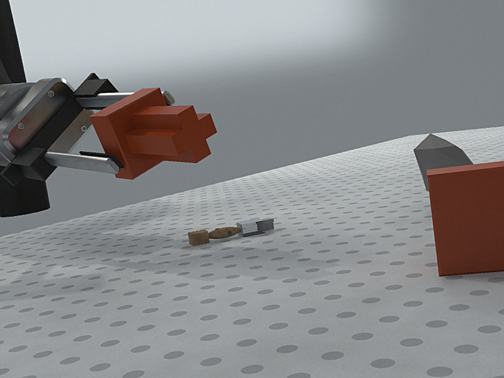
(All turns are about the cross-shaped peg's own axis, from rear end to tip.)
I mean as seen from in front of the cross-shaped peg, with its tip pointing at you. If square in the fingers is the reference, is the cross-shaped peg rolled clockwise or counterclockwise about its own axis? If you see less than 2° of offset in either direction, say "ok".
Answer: Clockwise
